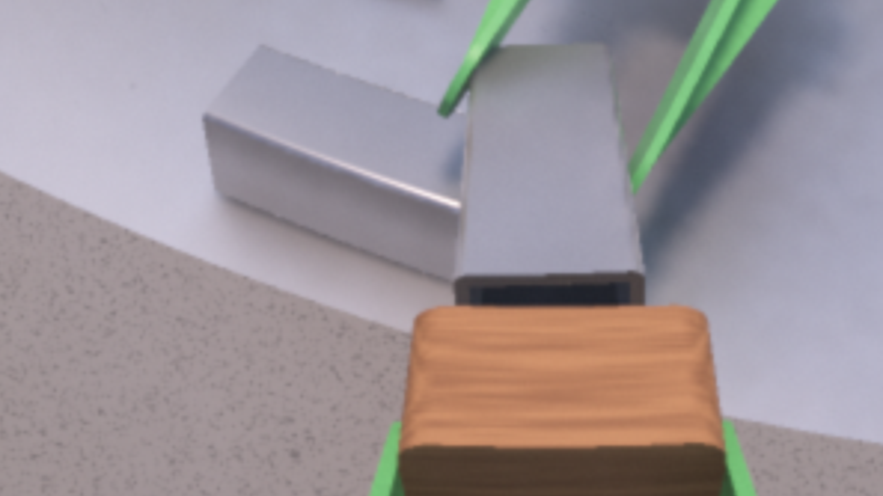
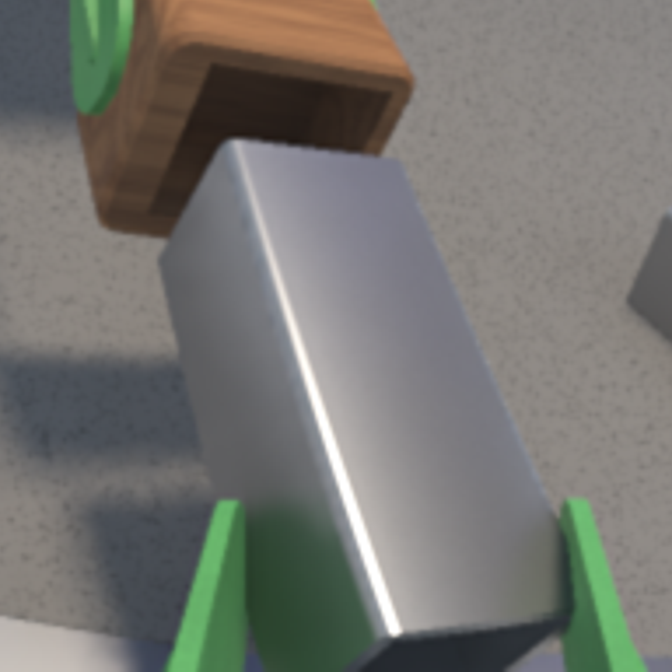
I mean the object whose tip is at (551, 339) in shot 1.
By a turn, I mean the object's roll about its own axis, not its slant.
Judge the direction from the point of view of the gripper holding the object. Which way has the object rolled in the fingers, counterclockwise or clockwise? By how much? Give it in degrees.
clockwise, 28 deg
